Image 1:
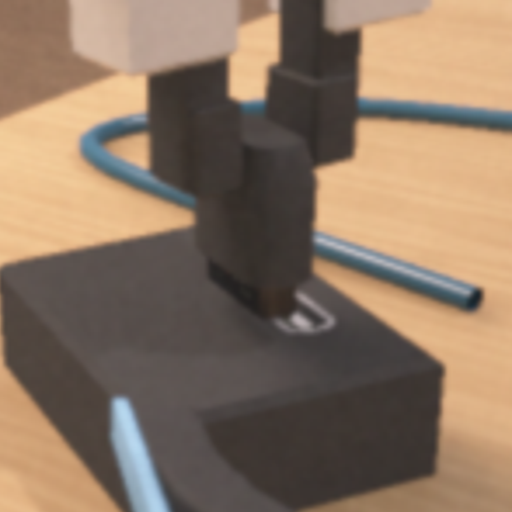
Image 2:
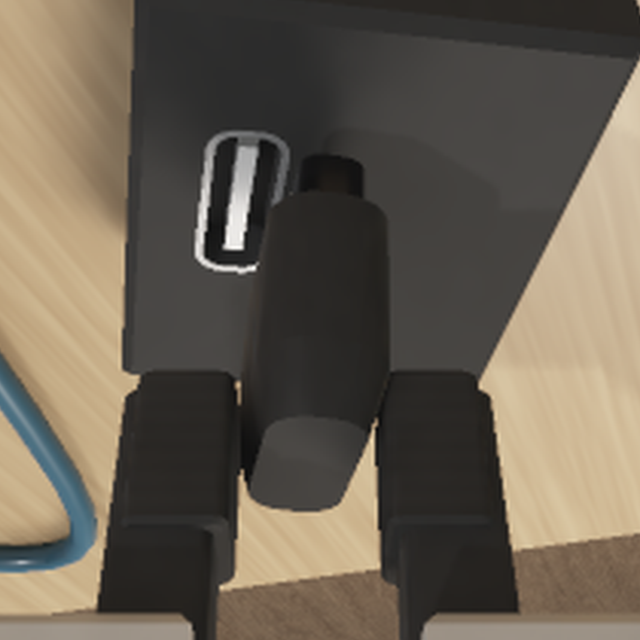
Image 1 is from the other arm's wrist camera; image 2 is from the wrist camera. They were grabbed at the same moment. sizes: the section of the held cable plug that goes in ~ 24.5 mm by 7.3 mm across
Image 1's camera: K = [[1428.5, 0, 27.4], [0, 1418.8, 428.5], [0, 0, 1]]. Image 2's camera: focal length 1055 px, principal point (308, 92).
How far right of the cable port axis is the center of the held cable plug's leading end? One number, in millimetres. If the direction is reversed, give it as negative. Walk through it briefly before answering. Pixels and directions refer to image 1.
Leading end at (250, 294), cable port at (279, 301)
Gap along the axis ≈ 5.2 mm
Pushed straight in, it lands at (249, 321)
Its miss has a component of 29.7 px left
Scale that way ≈ 5.66 px/mm
Offset = 29.7 / 5.66 = 5.2 mm
Final answer: -5.2
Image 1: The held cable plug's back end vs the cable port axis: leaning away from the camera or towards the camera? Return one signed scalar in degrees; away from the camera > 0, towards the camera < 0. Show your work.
If it were straight, the held cable plug would be seen about 65° from end-on
It's seen about 68° from end-on
Its back end leans 68 - 65 = 3° away from the camera, so its leading end points towards the camera
Final answer: +3
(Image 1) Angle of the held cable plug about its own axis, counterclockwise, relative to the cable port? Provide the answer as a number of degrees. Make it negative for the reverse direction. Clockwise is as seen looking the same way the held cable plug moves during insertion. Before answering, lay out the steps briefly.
Across its leading end, its midline runs from (231, 298) to (269, 291)
Matched to the cable port, that would run from (231, 298) to (268, 291)
So it's rolled about 1° clockwise
Final answer: -1
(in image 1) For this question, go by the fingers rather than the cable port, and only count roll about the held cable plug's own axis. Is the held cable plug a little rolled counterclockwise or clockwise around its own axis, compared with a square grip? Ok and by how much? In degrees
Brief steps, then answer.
Across its leading end, its midline runs from (231, 298) to (269, 291)
Square in the fingers, that would run from (233, 299) to (267, 290)
So it's rolled about 9° clockwise
Final answer: Clockwise, 9°
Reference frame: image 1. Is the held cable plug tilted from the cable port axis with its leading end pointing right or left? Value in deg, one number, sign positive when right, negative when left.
-1
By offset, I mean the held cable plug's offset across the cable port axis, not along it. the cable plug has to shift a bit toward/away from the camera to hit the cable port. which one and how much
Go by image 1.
away, 8.4 mm
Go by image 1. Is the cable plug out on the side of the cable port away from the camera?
No
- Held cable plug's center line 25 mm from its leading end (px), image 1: (254, 156)
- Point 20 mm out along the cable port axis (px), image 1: (282, 198)
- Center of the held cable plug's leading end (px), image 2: (316, 221)
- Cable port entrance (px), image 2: (240, 206)
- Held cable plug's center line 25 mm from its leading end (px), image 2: (307, 424)
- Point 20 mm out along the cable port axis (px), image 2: (231, 350)
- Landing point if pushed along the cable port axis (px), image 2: (316, 186)
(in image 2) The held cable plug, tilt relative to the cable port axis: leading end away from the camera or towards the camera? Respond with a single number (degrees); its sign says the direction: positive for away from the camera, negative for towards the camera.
-2
